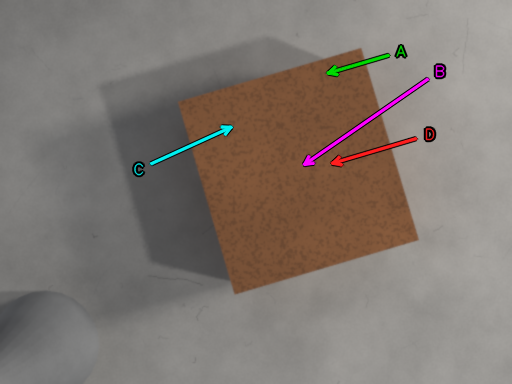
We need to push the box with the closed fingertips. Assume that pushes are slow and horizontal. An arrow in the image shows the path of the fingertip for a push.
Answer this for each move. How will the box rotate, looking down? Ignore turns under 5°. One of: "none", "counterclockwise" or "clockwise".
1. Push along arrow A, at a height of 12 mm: counterclockwise
